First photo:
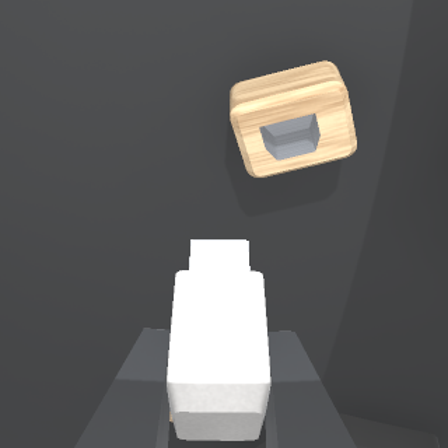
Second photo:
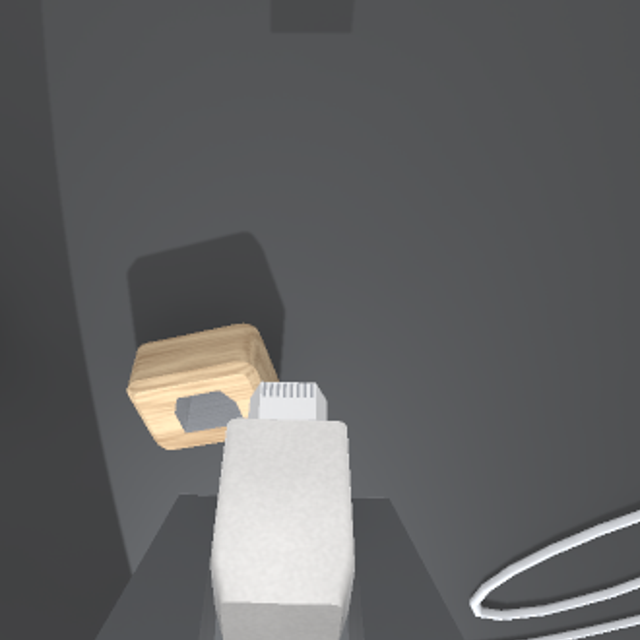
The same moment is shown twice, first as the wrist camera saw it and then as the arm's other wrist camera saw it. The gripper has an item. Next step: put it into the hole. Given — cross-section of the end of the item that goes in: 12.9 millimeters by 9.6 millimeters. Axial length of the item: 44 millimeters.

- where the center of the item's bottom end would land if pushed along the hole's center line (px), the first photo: (220, 206)
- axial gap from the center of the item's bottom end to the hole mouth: 17.9 mm
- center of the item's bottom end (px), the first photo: (219, 254)
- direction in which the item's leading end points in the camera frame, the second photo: [0.02, -0.46, 0.89]
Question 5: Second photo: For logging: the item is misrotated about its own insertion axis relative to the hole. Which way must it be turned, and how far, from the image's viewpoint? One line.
counterclockwise 17 degrees
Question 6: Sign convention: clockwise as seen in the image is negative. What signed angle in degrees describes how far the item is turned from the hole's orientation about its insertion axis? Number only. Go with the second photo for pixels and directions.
-17
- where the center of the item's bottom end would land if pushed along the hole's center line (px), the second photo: (289, 336)
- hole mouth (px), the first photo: (292, 138)
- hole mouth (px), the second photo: (206, 411)
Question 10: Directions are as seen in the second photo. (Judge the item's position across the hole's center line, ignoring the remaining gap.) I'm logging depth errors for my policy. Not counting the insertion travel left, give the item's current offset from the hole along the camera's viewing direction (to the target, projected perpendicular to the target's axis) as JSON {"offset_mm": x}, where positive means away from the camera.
{"offset_mm": -22.3}
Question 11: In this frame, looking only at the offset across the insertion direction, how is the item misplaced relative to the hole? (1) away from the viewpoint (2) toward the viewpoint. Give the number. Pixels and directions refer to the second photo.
2
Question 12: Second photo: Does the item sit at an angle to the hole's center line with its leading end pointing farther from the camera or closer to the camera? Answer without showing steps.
farther
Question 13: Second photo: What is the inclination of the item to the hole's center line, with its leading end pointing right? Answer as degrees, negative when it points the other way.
1
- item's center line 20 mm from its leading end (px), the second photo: (285, 490)
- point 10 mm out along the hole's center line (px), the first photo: (296, 161)
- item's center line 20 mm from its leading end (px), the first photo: (218, 322)
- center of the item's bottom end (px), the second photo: (288, 402)
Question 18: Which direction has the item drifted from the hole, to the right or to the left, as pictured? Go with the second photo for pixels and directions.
It has drifted to the right.
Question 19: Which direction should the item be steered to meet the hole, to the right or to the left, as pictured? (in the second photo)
It should be steered to the left.
